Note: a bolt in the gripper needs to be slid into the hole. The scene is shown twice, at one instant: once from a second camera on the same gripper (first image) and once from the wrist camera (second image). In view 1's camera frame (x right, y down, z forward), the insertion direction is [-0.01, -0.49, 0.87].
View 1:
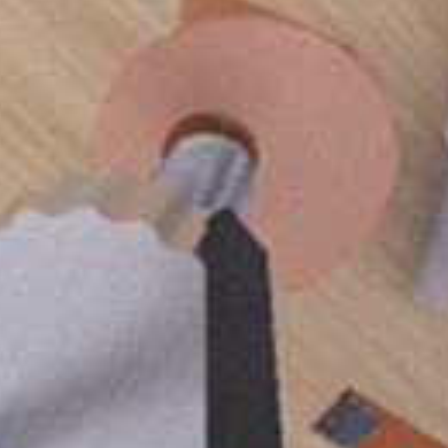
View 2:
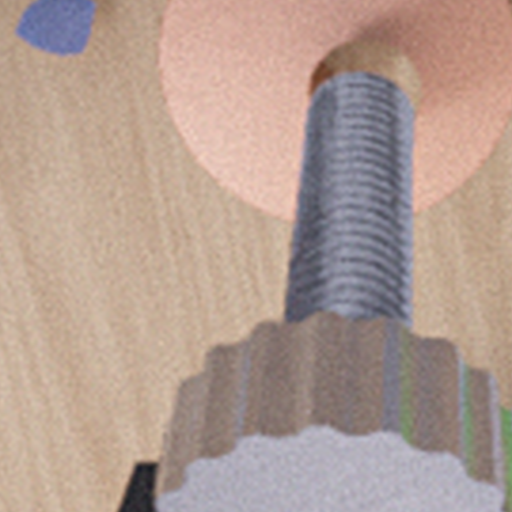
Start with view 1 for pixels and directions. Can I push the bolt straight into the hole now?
No. Swing the bolt's rear end 9 degrees right and 10 degrees to the far side, pivoting on its tip. Then guide it straight in.
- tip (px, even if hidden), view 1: [208, 177]
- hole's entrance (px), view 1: [209, 156]
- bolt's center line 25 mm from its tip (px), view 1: [185, 211]
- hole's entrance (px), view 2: [364, 93]
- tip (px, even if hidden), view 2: [360, 114]
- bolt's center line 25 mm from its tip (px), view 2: [355, 197]
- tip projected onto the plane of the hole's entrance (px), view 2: [364, 95]
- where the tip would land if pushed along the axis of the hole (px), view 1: [209, 155]
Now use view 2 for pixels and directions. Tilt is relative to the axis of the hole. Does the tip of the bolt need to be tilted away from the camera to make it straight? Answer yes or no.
yes
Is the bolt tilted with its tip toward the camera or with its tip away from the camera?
It's tilted 13° with its tip toward the camera.
